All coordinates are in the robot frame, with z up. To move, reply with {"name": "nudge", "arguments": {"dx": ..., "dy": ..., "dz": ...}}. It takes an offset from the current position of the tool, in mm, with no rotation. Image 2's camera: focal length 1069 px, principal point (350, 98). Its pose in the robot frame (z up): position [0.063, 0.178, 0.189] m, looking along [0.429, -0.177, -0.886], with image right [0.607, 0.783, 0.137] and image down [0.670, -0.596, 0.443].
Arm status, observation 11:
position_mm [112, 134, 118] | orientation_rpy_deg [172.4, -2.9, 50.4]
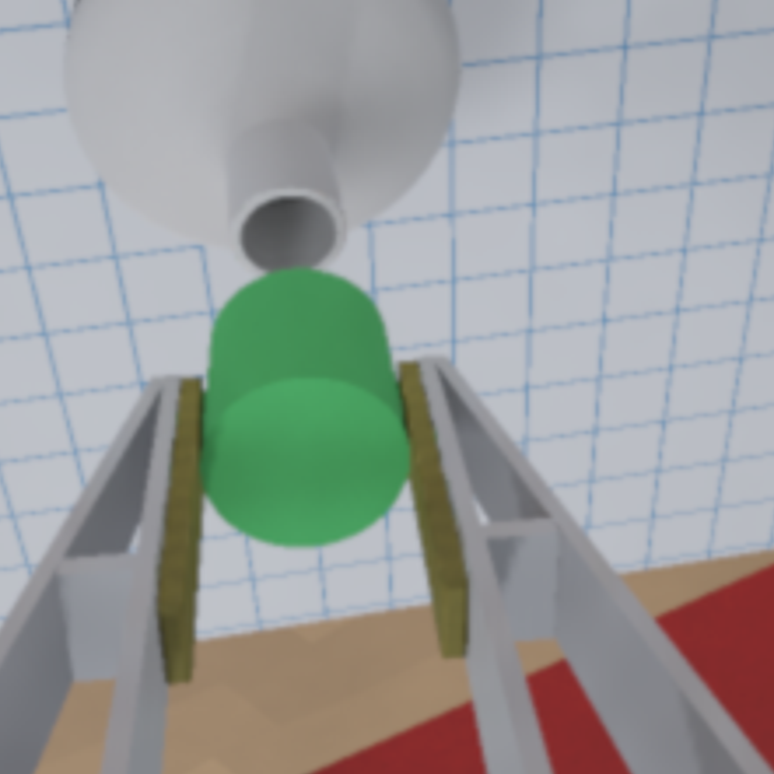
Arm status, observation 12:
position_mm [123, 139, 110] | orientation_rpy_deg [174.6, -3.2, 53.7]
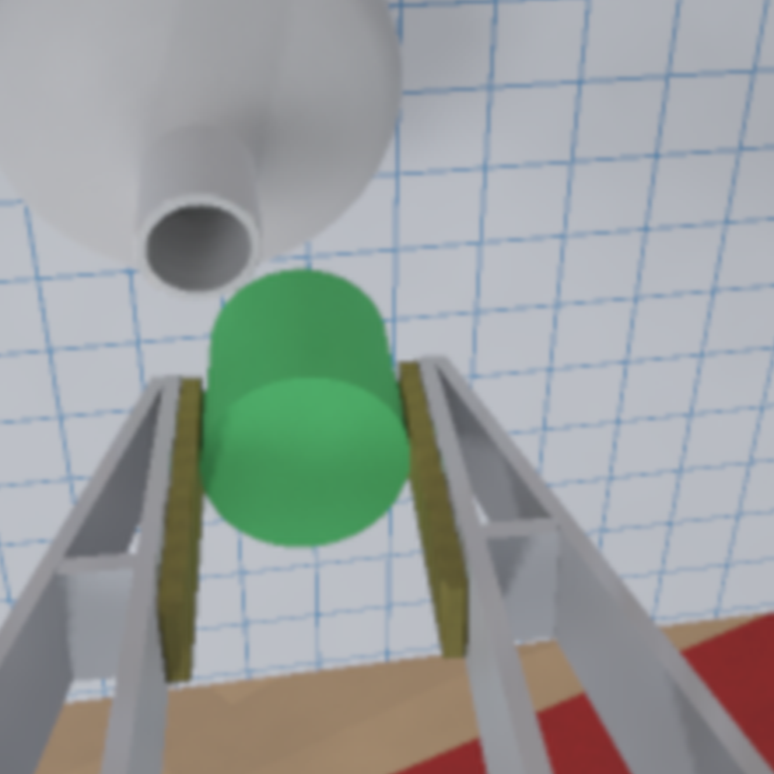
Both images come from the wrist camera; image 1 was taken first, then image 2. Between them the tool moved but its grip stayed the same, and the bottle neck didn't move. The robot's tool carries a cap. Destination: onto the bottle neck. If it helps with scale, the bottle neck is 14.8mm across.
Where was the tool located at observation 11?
[112, 134, 118]
